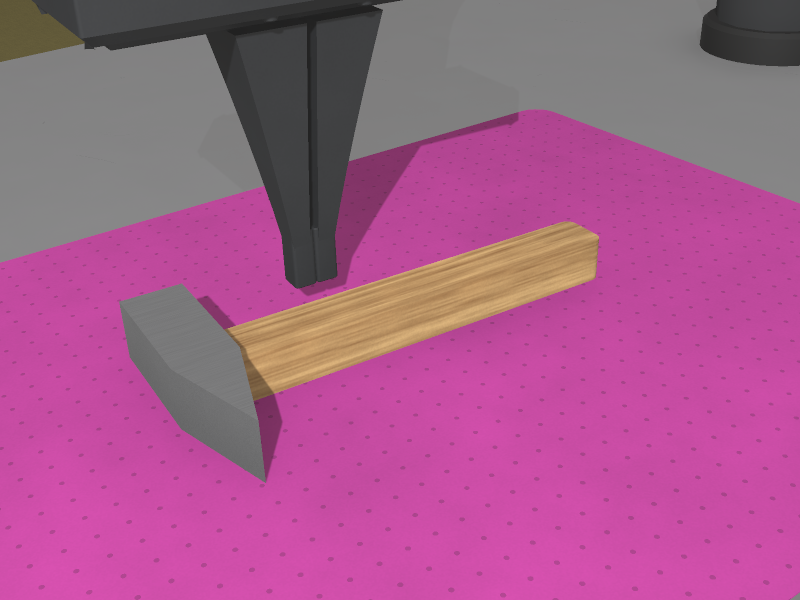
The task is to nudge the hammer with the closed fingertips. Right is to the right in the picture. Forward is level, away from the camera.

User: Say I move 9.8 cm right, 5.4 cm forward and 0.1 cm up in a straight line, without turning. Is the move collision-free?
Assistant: Yes.
